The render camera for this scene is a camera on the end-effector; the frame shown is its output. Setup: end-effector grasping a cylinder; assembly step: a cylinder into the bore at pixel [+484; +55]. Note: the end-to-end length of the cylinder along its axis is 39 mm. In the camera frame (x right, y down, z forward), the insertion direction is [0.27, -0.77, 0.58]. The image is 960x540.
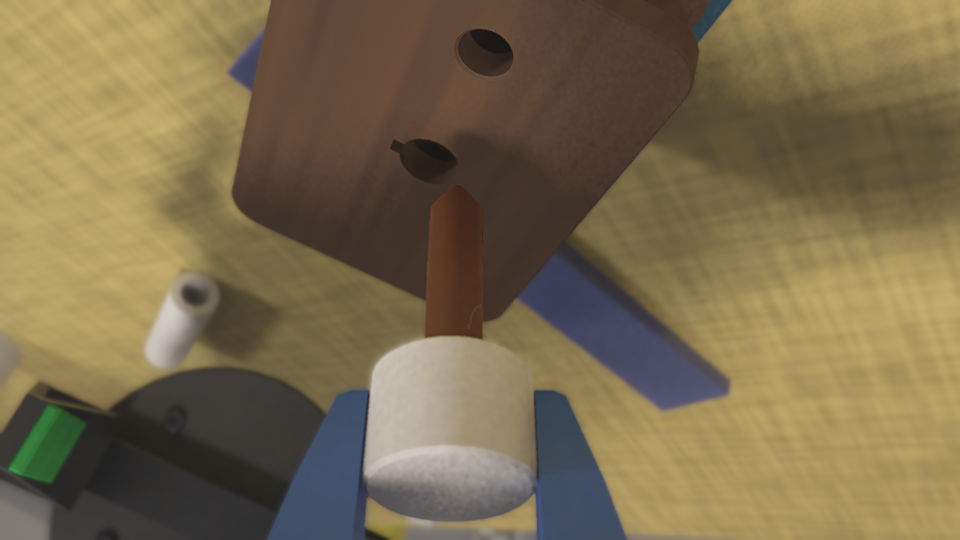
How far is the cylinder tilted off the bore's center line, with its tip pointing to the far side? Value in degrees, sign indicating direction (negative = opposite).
+6
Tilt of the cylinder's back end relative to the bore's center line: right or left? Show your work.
Tip at (457,190)
30 mm back along its center line: (452,403)
If it were straight, that would be at (374,396)
The difference has a component of 73.4 px right
At about 9.72 px/mm, that's 73.4 / 9.72 = 7.6 mm
Its back end leans asin(7.6 / 30) = 15° that way, so its tip points left
Answer: Right
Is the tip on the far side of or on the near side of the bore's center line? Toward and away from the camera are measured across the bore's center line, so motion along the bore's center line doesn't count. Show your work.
Tip at (457,190), bore at (484,55)
Gap along the axis ≈ 11.2 mm
Pushed straight in, it lands at (481,129)
Its miss has a component of 69.4 px to the far side
Scale that way ≈ 5.87 px/mm
Offset = 69.4 / 5.87 = 11.8 mm
Answer: Far side
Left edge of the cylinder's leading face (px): (449,188)
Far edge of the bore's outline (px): (476,75)
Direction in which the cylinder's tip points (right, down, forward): [0.00, -0.78, 0.62]
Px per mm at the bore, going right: 8.4
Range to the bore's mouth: 10.5 cm
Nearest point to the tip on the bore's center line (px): (458,117)
